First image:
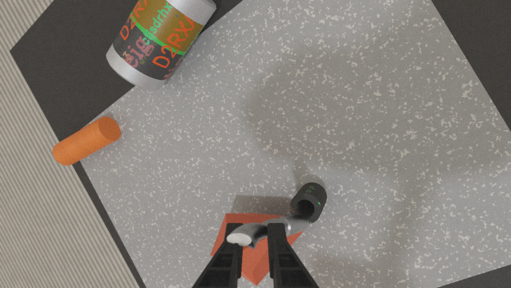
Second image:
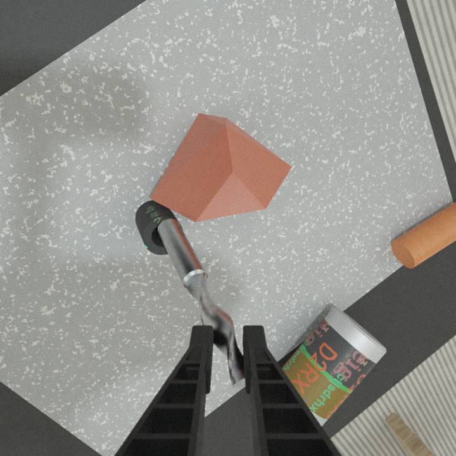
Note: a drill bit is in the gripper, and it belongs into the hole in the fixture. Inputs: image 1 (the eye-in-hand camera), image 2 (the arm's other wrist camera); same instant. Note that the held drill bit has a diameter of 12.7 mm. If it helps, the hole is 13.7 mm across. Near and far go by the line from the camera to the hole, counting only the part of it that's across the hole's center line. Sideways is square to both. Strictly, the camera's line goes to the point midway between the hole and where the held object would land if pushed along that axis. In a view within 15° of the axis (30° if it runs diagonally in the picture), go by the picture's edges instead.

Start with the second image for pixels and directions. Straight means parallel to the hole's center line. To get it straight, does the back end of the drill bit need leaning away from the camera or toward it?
Toward the camera
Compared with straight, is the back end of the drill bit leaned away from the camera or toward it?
Away from the camera
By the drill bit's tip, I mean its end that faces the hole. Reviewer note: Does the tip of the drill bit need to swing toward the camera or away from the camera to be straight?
The tip needs to swing 16° away from the camera.
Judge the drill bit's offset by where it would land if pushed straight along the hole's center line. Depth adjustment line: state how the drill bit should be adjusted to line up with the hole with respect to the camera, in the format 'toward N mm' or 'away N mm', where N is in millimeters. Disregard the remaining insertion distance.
away 6.8 mm
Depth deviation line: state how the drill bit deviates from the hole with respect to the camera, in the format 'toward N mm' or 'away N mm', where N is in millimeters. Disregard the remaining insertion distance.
toward 6.8 mm
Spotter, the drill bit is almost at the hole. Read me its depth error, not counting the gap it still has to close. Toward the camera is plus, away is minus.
+6.8 mm
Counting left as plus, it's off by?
-4.8 mm
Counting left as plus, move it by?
4.8 mm
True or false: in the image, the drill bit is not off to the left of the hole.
True
